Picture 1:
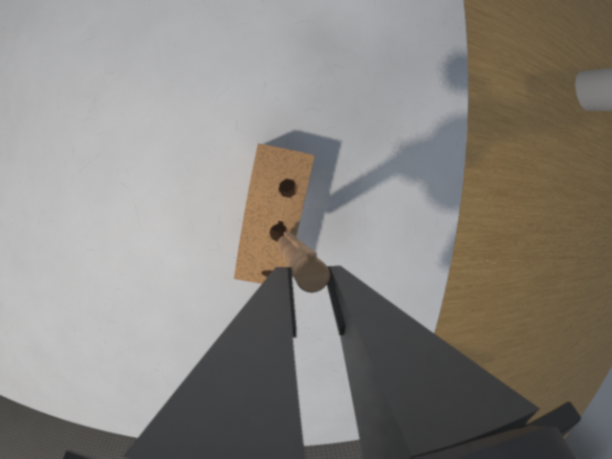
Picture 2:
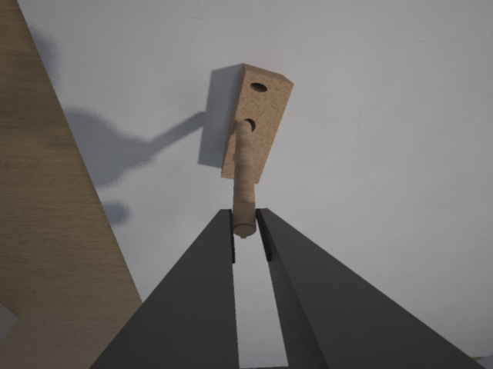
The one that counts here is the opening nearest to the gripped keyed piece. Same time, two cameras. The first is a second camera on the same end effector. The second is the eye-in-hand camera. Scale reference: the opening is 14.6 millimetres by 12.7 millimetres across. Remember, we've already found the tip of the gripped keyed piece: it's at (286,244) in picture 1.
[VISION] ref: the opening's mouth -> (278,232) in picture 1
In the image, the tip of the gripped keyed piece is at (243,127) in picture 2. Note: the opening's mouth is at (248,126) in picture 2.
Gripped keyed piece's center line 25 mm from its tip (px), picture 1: (291,249)
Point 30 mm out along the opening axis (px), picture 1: (280,246)
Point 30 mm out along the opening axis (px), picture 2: (250,141)
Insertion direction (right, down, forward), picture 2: [-0.06, -0.58, 0.81]
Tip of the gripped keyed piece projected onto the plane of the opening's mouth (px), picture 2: (242,121)
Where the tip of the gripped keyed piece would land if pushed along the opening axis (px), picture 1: (285,238)

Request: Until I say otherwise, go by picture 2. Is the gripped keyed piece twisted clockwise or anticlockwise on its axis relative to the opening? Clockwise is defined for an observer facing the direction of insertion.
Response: Anticlockwise

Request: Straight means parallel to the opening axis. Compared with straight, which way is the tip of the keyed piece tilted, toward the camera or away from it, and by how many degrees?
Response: Toward the camera, 10°

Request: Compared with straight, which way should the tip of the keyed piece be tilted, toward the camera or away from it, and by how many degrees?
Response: Away from the camera, 10°

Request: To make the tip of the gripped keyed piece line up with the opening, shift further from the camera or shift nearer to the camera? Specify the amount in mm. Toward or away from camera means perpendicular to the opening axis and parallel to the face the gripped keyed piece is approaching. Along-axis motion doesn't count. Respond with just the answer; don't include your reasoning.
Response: 5 mm further

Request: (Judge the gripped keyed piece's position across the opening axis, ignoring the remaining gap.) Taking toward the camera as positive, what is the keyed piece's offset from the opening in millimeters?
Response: 5 mm

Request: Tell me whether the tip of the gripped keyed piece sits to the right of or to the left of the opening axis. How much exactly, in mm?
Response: 4 mm left

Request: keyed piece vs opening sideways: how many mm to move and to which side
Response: 4 mm, right

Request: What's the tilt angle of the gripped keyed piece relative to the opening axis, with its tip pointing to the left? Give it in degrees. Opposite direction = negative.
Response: -4
